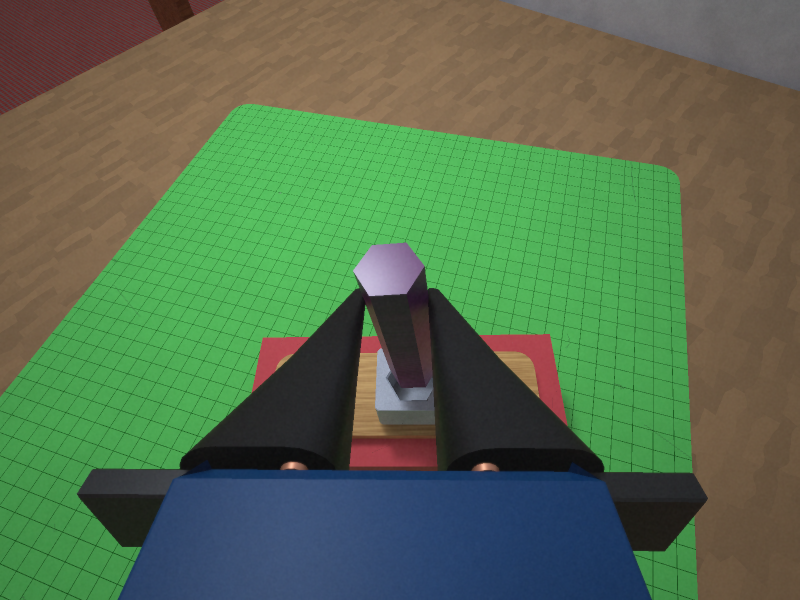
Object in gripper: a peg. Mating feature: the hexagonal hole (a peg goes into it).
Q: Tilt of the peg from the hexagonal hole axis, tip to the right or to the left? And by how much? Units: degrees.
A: 4.3° right
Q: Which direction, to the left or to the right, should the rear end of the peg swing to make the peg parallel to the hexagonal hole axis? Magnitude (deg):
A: 4.3° right
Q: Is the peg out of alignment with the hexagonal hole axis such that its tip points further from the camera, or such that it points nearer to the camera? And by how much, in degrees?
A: 0.2° further
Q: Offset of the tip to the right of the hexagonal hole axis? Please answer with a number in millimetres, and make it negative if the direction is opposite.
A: 0.4
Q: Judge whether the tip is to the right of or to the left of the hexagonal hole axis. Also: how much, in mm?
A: 0.4 mm right
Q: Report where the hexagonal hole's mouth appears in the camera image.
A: [413, 377]
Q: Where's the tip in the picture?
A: [413, 367]
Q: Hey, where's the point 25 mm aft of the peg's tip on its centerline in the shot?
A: [407, 344]
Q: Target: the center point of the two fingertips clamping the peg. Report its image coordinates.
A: [396, 292]
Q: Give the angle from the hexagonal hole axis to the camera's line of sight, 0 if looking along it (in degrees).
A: 21.7
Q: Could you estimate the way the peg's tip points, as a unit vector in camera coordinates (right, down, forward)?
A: [0.12, 0.52, 0.85]
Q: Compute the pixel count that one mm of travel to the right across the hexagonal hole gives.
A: 2.1
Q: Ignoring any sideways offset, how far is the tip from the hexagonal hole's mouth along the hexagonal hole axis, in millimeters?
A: 12.6 mm
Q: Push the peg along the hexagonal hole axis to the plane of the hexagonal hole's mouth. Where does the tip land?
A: [414, 378]
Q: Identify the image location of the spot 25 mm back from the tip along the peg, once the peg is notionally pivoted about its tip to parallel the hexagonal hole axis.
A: [412, 343]
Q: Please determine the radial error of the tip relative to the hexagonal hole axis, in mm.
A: 0.4
